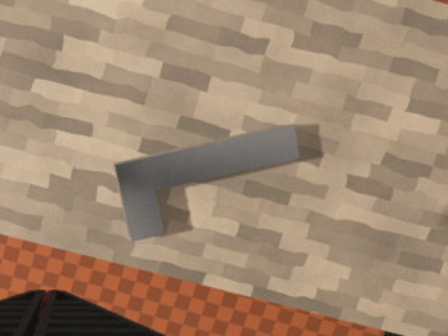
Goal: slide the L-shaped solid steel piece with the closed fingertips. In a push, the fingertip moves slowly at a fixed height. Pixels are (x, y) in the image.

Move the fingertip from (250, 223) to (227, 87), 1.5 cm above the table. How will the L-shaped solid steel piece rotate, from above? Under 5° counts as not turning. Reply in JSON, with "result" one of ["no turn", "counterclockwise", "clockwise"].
{"result": "counterclockwise"}
